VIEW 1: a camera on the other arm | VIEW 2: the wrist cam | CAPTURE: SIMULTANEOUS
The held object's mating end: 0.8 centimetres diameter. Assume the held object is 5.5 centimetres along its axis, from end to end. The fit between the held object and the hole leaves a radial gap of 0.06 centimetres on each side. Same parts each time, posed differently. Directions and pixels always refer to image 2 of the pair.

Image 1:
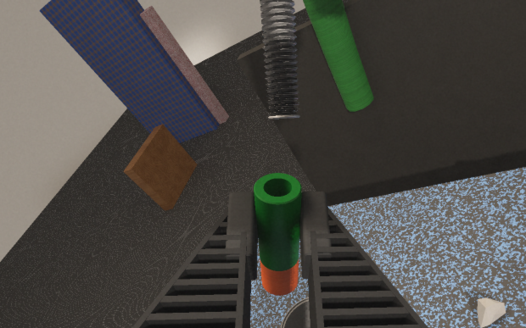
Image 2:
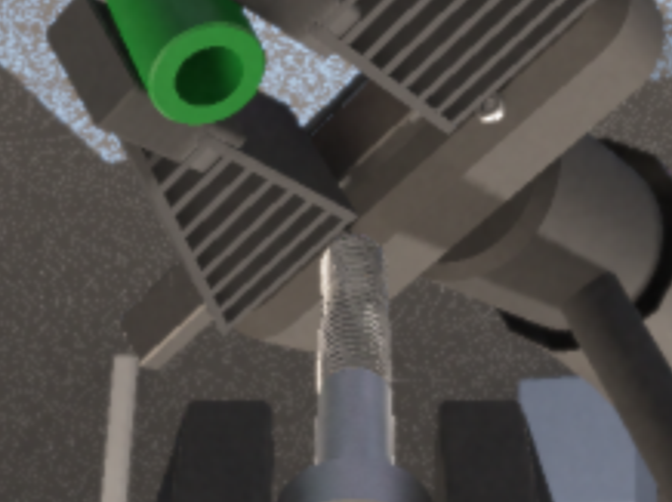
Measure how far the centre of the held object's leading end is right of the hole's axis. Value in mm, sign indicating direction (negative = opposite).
5.6

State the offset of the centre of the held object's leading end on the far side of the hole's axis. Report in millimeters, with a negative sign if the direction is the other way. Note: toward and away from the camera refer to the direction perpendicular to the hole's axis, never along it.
8.3

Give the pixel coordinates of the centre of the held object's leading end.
(354, 262)

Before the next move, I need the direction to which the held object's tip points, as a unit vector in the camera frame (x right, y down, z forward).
[0.00, -0.66, 0.75]

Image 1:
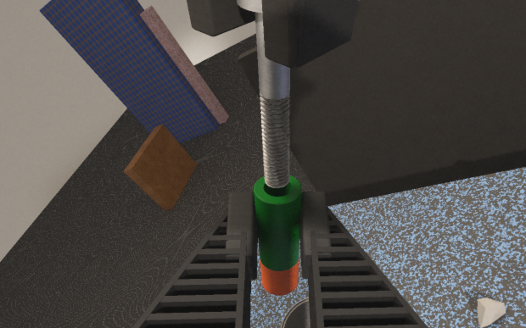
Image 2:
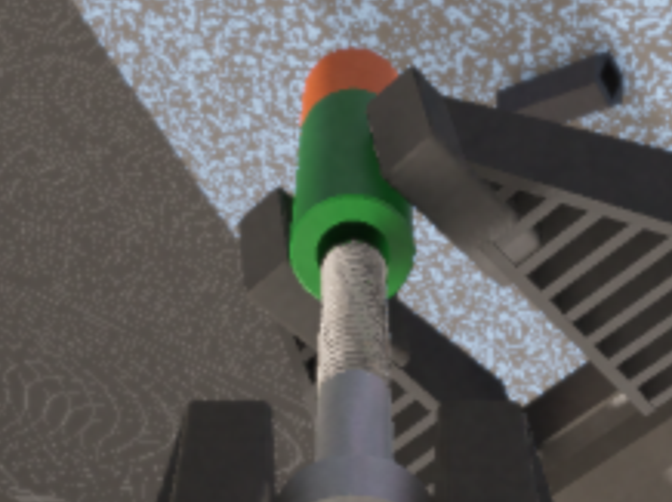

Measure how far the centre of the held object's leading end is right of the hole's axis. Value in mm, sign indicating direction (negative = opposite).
0.2

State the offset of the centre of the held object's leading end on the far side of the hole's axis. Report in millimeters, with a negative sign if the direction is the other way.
0.5

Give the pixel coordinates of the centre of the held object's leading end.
(354, 269)

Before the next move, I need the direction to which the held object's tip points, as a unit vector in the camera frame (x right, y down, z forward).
[0.00, -0.64, 0.77]

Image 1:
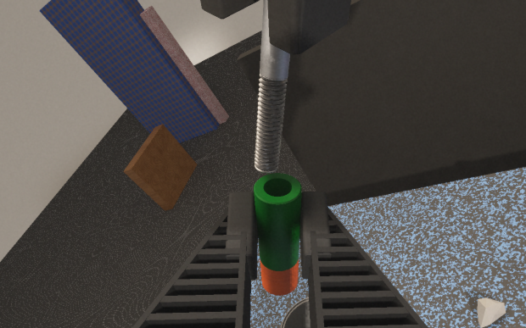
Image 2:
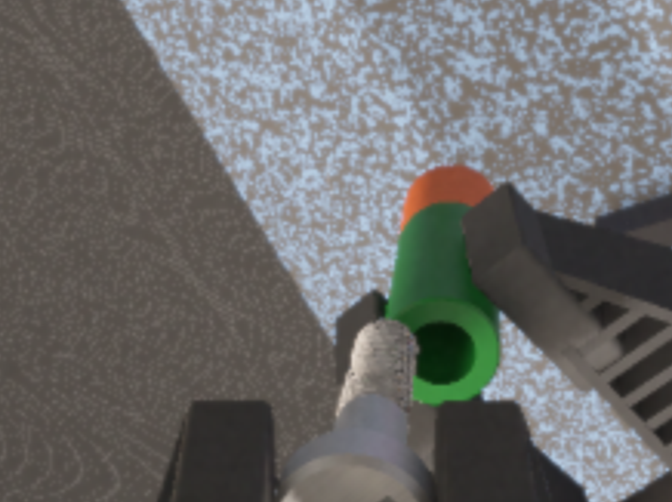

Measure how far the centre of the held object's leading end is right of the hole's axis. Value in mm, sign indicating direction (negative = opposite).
-7.0

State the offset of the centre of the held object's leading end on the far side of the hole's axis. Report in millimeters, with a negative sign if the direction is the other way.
-1.6

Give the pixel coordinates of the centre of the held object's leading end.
(386, 347)

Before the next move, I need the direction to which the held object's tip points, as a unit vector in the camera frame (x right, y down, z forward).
[0.08, -0.43, 0.90]

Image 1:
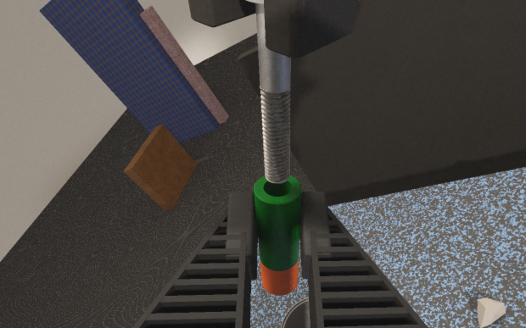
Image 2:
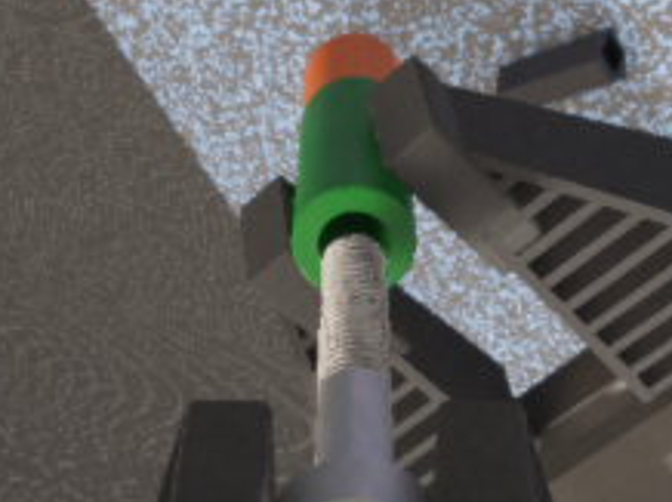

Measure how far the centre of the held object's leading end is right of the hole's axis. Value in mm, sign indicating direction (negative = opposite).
0.0

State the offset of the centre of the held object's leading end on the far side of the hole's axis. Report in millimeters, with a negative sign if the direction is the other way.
0.0

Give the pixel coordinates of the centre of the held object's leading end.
(354, 262)

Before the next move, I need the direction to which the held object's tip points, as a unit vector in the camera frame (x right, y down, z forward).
[0.00, -0.66, 0.75]
